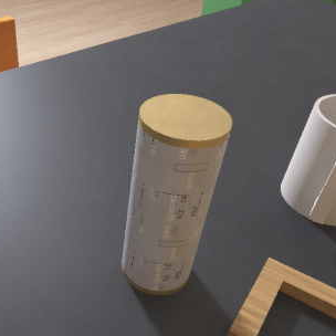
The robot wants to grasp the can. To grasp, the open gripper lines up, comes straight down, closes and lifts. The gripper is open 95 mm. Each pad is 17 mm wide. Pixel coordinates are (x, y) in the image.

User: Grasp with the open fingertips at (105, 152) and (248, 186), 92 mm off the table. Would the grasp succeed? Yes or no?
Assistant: Yes
